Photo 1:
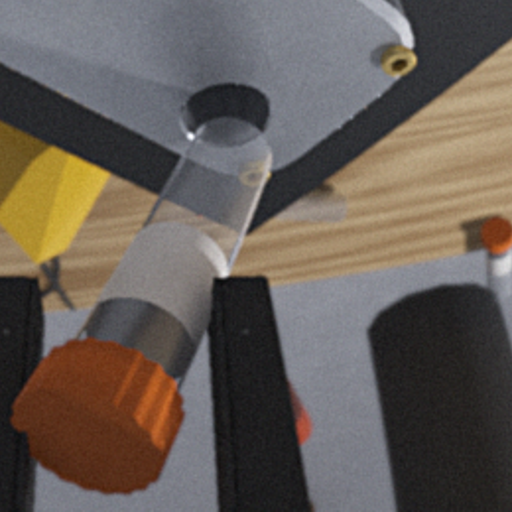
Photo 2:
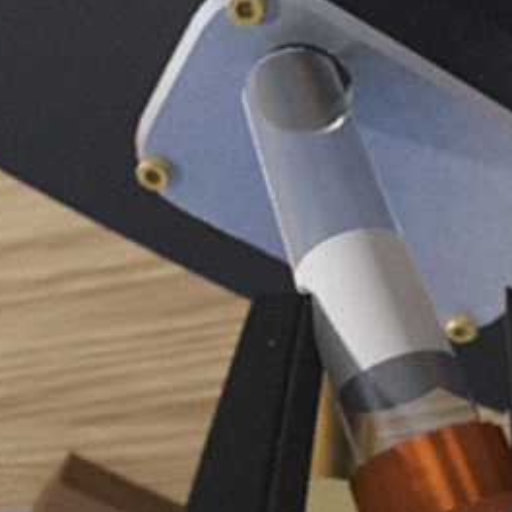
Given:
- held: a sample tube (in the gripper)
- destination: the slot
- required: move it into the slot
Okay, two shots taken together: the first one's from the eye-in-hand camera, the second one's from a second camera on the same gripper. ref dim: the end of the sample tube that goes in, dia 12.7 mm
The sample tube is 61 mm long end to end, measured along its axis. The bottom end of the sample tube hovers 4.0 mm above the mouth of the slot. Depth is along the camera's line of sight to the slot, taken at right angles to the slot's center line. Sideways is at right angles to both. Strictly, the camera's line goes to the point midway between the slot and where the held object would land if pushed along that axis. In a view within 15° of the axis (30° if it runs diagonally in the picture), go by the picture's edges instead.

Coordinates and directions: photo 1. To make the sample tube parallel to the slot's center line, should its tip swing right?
No

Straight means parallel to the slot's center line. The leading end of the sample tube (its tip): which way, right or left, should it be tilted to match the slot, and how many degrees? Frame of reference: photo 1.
Left, 16.3°

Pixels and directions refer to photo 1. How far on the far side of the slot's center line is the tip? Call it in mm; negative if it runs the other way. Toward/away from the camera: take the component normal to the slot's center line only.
3.7

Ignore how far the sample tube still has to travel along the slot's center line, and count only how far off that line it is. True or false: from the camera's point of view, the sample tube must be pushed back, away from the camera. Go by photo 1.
False

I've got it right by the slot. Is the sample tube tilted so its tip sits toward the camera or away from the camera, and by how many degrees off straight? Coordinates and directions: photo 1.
Tip away from the camera, 21.8°

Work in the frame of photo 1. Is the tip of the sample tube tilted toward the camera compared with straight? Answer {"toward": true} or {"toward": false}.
{"toward": false}

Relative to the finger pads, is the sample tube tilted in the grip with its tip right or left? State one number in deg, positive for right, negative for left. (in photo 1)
19.7
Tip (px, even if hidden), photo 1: (232, 151)
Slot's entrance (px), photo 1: (226, 116)
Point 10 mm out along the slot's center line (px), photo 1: (232, 166)
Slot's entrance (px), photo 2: (302, 90)
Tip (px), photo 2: (288, 81)
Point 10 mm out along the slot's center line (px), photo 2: (291, 128)
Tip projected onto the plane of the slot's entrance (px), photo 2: (292, 68)
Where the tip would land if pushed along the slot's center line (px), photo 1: (230, 132)
